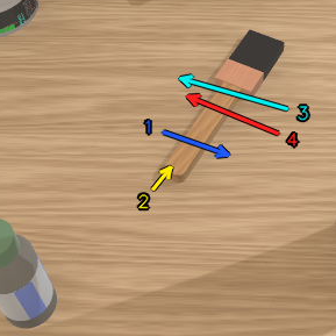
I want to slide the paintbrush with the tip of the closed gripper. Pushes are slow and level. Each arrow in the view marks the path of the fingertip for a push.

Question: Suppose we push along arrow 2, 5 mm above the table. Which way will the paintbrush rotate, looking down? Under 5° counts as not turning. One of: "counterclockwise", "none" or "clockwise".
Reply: none
